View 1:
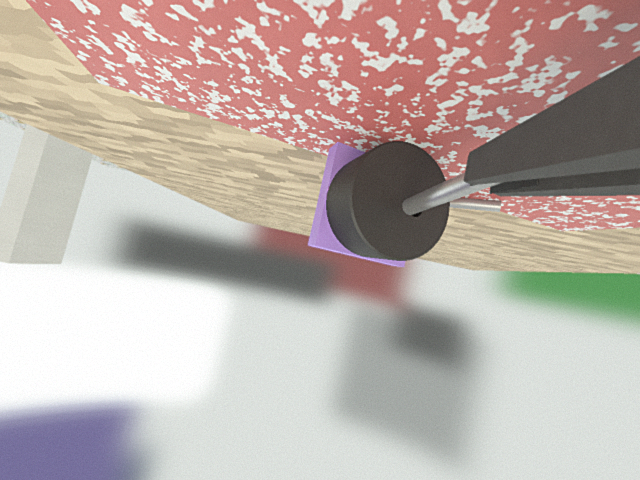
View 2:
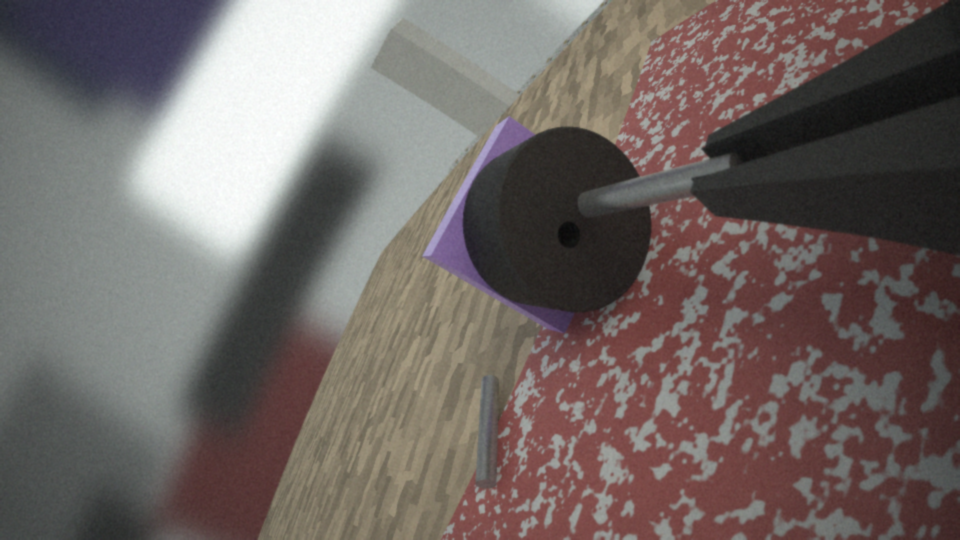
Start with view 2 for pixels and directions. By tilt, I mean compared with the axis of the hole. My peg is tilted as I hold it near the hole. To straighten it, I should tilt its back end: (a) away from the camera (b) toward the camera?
b
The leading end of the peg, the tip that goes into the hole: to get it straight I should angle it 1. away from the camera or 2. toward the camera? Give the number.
1
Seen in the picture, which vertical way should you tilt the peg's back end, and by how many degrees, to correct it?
Down, 2°
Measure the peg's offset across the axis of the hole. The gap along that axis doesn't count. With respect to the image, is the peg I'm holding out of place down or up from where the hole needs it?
up
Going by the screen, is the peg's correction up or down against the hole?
The correction is down on the screen.
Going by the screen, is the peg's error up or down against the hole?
The error is up on the screen.
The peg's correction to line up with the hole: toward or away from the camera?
Toward
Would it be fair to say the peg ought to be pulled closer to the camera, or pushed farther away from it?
pulled
